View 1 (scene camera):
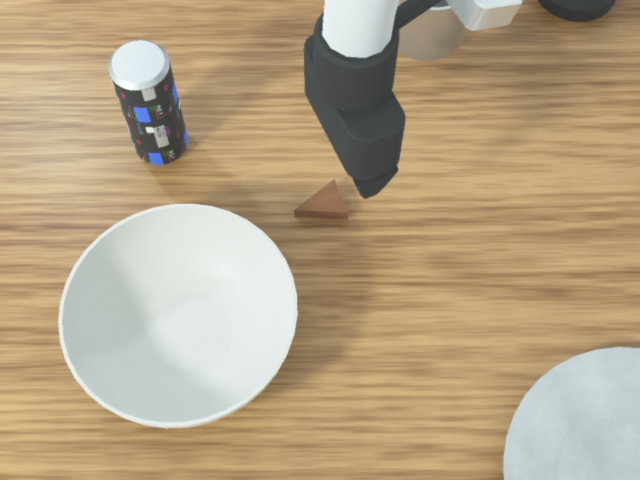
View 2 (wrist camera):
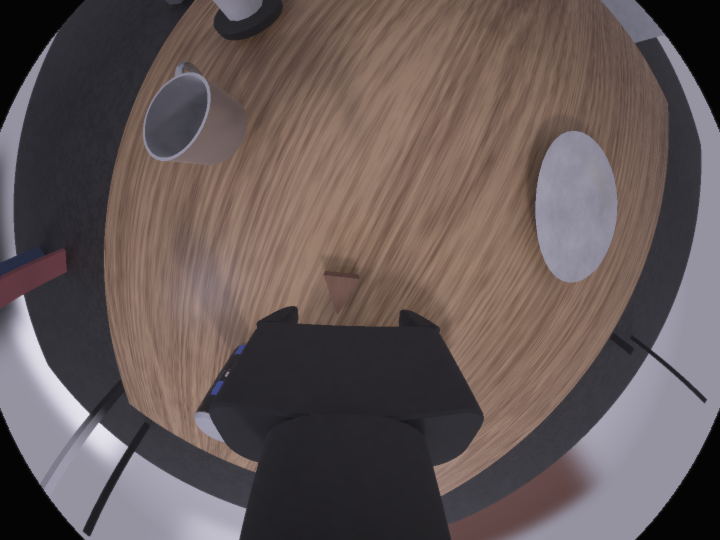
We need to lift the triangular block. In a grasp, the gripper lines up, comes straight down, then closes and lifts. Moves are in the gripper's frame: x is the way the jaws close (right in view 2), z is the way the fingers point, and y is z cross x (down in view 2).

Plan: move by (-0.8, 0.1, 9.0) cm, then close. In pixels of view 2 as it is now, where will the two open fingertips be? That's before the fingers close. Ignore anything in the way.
(308, 274) and (377, 277)

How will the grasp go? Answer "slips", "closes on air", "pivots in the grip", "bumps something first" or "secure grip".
secure grip
